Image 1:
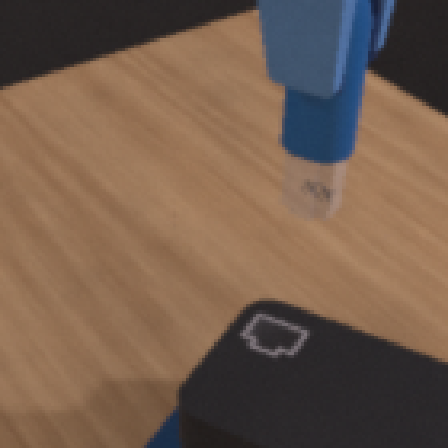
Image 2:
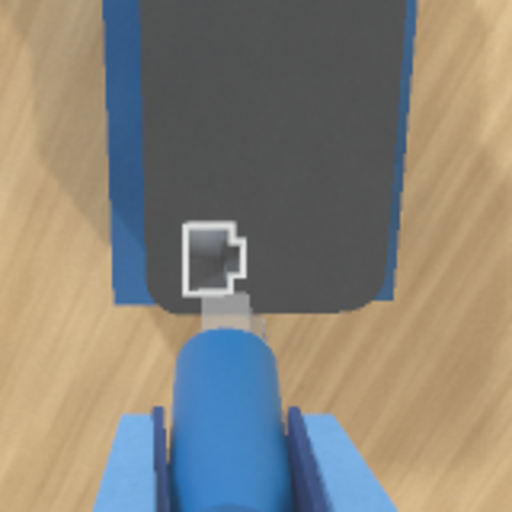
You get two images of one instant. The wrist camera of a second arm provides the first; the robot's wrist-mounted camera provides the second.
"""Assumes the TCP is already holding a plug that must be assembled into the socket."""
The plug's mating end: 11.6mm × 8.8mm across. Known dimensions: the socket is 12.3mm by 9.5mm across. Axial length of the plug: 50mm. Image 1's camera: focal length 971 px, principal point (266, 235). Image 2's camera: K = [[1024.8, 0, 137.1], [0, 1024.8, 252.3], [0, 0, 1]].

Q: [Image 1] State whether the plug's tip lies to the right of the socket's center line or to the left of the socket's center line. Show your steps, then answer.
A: Leading end at (310, 206), socket at (275, 334)
Gap along the axis ≈ 42.0 mm
Pushed straight in, it lands at (302, 343)
Its miss has a component of 27.5 px right
Scale that way ≈ 4.05 px/mm
Offset = 27.5 / 4.05 = 6.8 mm
Answer: Right
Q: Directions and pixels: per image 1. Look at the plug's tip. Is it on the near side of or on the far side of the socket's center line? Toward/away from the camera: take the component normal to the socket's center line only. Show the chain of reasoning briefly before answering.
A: Image 1: leading end at (310, 206), socket at (275, 334)
Image 2: leading end at (224, 329), socket at (208, 259)
Let g be the gap along the axis, d the offset away from image 1's camera, and s the offset to the right in image 1
s ≈ 6.8 mm
In image 1 it looks 28.1 mm out along the axis: 0.72 g + 0.7 d - 0.01 s = 28.1
In image 2 it looks 0.6 mm across the axis (right is positive): -0.96 d - 0.28 s = 0.6
Solving: g = 41.7 mm, d = -2.6 mm
Answer: Near side
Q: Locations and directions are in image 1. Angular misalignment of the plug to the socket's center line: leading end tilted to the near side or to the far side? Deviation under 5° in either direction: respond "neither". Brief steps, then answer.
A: Leading end at (310, 206)
20 mm back along its center line: (319, 126)
If it were straight, that would be at (314, 128)
The difference has a component of 2.8 px to the far side
At about 2.59 px/mm, that's 2.8 / 2.59 = 1.1 mm
Its rear end leans asin(1.1 / 20) = 3° that way, so its leading end points to the near side
Answer: neither
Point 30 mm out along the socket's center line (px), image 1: (278, 239)
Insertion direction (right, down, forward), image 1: [-0.02, 0.78, 0.62]
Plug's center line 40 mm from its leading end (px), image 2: (228, 495)
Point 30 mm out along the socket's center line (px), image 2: (220, 335)
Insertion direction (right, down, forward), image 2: [0.00, -0.39, 0.92]
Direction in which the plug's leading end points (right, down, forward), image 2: [0.07, -0.37, 0.93]
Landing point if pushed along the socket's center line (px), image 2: (206, 222)
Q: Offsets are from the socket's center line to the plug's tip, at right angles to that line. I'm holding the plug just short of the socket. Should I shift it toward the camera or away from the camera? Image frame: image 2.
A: I should shift it away from the camera.
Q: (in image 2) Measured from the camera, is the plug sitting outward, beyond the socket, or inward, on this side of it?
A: Inward
